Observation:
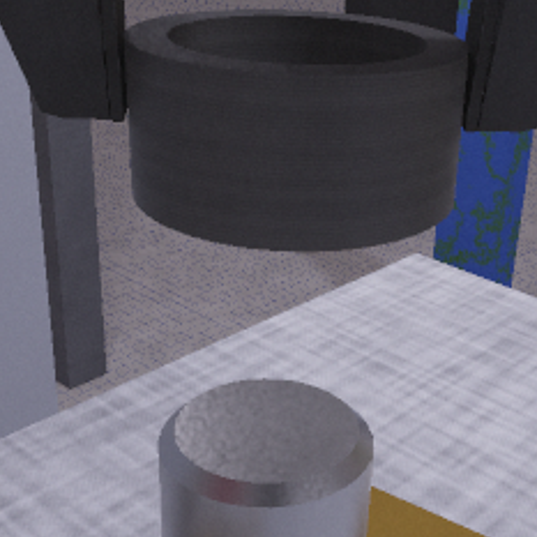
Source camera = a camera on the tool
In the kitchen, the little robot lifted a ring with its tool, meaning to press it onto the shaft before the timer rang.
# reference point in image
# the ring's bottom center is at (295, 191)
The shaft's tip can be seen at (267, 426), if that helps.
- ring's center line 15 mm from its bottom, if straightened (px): (299, 47)
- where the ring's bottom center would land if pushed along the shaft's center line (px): (288, 412)
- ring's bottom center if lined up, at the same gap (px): (272, 200)
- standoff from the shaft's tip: 27.6 mm
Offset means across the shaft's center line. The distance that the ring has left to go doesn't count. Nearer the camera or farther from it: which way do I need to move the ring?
Nearer the camera.
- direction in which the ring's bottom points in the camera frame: [-0.05, 0.90, 0.42]
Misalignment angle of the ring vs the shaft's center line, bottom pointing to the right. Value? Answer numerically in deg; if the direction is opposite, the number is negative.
1
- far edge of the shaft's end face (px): (269, 378)
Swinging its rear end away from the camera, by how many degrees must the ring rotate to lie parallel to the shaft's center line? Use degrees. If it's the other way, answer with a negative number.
-1
